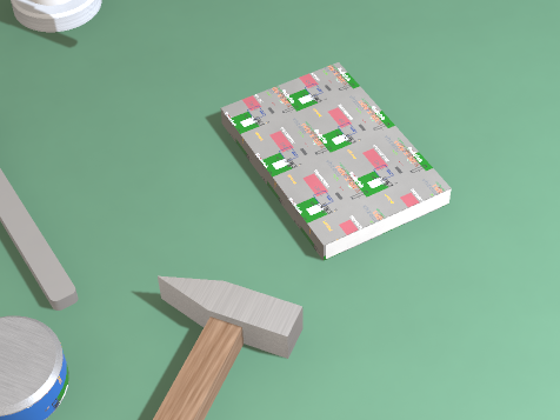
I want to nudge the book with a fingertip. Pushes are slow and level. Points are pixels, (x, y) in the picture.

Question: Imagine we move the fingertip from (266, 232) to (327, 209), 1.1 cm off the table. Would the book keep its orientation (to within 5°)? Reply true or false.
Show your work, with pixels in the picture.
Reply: In the picture, it goes mostly right.
The center of mass is at (331, 154).
The push's line passes below the center of mass.
Pushing right, below the center of mass, turns it counterclockwise.
Answer: false
